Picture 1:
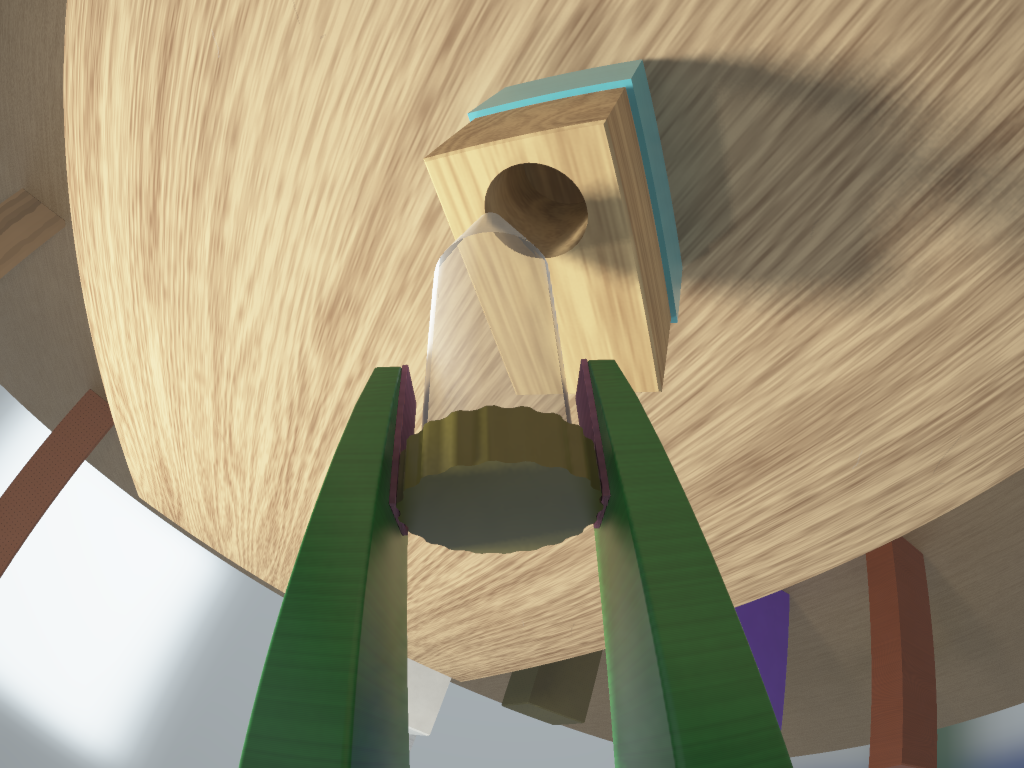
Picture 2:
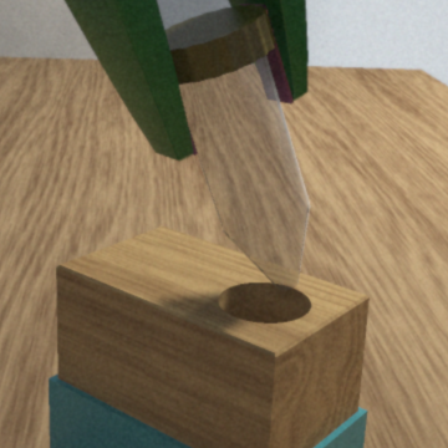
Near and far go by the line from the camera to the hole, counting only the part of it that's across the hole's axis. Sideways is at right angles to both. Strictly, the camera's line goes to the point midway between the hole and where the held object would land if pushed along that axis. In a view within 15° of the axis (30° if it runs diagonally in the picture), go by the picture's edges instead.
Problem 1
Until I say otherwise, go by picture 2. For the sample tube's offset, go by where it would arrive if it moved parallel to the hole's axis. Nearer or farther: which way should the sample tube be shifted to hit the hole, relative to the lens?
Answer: Nearer
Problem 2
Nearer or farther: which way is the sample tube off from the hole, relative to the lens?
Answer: Farther
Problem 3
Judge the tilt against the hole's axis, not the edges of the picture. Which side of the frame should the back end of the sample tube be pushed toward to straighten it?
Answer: Right
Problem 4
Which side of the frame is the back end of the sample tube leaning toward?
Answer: Left
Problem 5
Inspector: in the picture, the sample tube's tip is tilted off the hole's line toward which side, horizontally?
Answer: Right
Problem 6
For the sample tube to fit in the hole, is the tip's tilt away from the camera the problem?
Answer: Yes
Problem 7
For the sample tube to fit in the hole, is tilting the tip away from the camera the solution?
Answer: No
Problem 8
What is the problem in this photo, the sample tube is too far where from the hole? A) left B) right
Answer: B
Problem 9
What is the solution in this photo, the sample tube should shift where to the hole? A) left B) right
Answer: A
